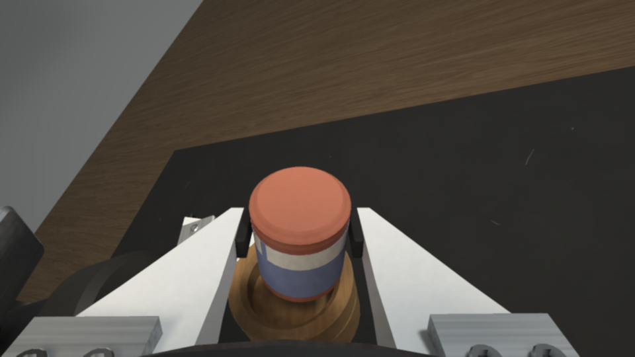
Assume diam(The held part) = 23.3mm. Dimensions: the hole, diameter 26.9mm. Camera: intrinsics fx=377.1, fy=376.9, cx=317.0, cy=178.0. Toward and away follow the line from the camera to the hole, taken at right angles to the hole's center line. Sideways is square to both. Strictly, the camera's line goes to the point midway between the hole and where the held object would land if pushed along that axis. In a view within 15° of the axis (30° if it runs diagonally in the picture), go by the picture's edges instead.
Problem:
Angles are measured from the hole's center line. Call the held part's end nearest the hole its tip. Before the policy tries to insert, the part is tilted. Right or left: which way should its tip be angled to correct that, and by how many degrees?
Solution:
Right, 10 degrees
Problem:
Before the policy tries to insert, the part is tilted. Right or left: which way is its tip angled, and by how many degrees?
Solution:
Left, 10 degrees
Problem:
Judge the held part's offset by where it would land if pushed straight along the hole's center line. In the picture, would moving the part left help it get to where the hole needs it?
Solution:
Yes
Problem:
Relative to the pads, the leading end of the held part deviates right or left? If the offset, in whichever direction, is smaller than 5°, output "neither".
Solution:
neither
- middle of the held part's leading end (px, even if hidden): (301, 266)
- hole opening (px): (289, 278)
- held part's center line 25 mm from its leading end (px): (300, 210)
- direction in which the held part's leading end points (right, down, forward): [-0.02, 0.70, 0.72]
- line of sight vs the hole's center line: 31°
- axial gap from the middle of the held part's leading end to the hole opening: 5.6 mm
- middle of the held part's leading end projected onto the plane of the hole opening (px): (305, 276)
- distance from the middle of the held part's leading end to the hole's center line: 4.7 mm
